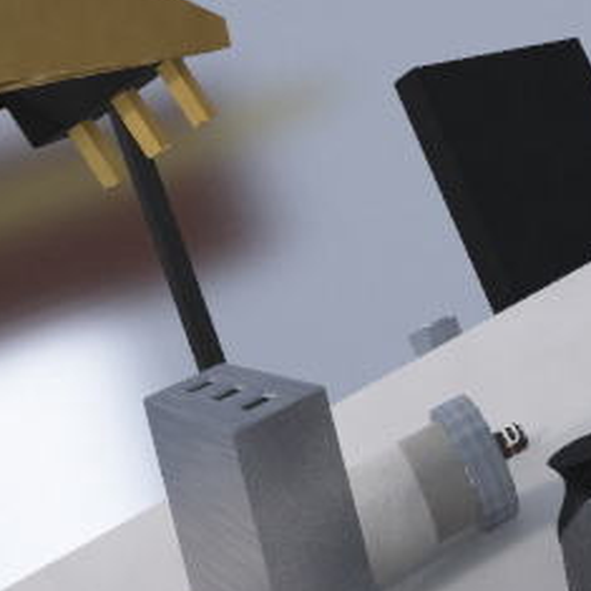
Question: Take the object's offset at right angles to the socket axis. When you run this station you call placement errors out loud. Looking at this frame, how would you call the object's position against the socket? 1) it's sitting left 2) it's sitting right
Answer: 1

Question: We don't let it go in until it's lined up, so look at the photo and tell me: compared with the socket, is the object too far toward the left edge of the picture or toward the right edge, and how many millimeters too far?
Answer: Toward the left edge, 0.9 mm

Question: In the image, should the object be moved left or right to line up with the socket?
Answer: Right

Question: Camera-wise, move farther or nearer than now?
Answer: Nearer

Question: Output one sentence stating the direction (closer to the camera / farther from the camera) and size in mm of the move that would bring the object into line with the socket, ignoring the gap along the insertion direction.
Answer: Move it 6.2 mm closer to the camera.

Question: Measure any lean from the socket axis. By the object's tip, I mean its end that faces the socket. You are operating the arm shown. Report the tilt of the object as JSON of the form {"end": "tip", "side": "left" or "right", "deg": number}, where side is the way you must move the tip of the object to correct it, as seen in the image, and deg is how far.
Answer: {"end": "tip", "side": "left", "deg": 18}

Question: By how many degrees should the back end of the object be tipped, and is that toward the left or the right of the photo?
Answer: 18°, toward the right.

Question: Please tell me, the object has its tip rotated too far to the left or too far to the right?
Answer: Too far to the right.
